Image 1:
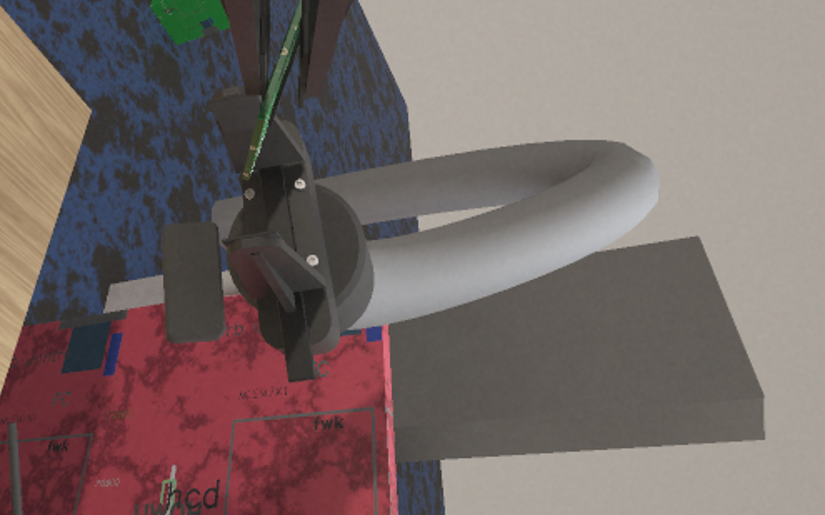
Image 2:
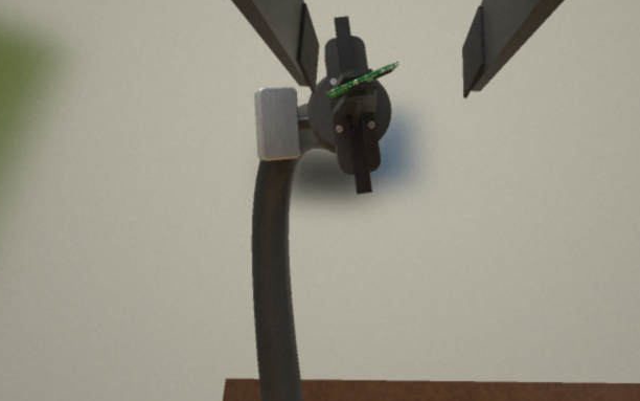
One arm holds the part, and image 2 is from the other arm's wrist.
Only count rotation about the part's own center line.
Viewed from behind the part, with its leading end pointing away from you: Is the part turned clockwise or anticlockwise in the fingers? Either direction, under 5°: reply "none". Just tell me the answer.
clockwise

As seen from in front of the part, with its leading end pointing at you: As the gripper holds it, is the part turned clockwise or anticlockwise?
anticlockwise

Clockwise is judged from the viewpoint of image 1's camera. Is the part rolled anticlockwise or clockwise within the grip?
clockwise

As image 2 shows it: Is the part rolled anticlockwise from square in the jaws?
yes
